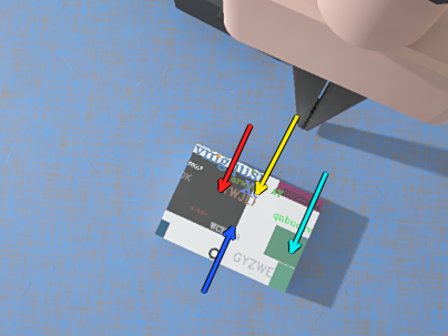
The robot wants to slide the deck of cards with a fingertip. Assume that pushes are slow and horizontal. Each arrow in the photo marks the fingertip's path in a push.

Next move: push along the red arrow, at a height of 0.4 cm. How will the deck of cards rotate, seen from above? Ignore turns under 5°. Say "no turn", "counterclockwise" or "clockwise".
counterclockwise

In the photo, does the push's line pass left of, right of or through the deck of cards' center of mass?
Left of it

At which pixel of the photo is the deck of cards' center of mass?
(239, 218)

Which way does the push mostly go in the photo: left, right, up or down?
down
